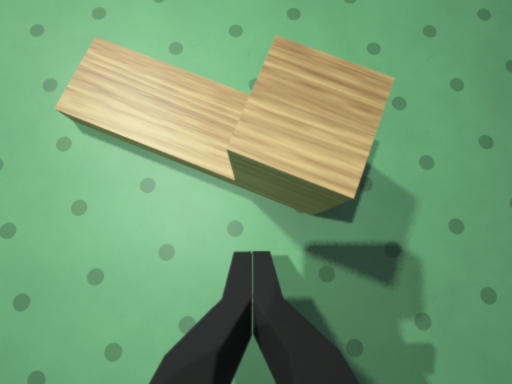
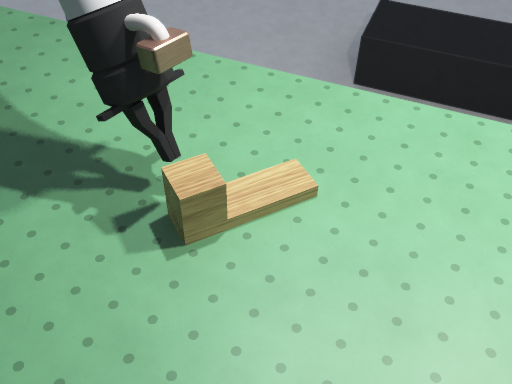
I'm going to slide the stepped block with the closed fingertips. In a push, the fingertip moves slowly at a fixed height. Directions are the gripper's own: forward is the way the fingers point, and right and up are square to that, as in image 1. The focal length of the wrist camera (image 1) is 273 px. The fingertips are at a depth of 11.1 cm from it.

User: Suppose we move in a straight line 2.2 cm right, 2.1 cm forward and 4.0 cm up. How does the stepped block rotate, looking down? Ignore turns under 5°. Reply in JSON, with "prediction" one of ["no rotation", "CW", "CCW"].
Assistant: {"prediction": "CCW"}
